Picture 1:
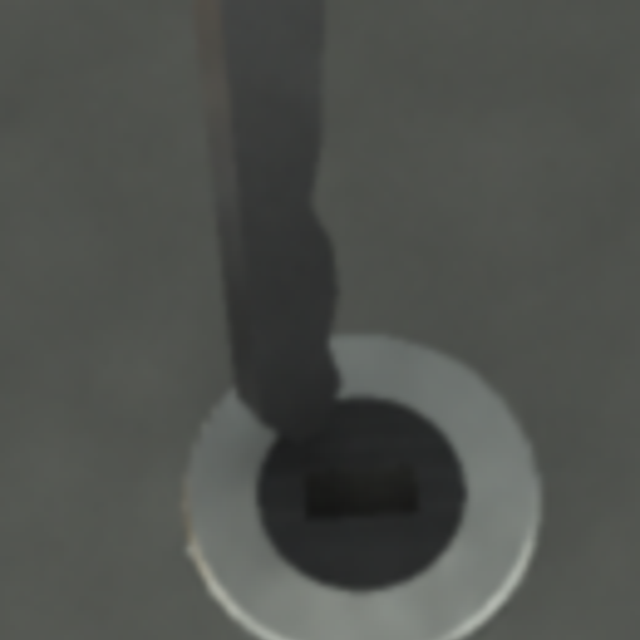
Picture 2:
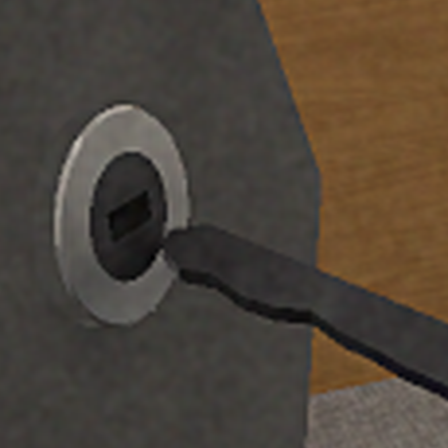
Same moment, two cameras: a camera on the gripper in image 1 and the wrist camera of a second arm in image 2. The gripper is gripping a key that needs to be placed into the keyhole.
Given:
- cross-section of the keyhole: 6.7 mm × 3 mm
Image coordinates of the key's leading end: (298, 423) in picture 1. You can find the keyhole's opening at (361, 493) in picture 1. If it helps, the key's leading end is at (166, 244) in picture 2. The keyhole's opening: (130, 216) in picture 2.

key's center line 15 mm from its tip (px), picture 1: (282, 222)
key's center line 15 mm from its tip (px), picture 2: (301, 302)
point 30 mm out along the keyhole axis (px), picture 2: (426, 233)
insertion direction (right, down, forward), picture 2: [-0.90, -0.02, 0.43]
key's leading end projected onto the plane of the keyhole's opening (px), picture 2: (156, 243)
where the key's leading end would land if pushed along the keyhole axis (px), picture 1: (298, 431)
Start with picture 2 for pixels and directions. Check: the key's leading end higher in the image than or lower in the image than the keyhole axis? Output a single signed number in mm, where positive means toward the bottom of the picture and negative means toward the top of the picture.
2
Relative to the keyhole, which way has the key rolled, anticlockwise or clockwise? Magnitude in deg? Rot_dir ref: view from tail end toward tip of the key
30° anticlockwise
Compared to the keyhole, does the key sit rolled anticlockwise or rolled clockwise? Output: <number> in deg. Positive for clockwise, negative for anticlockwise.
-30
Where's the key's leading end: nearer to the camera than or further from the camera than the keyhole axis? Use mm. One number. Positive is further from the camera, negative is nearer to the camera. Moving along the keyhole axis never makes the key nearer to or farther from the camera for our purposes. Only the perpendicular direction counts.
5
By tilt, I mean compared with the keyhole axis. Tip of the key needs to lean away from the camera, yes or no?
Yes
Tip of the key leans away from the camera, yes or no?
No
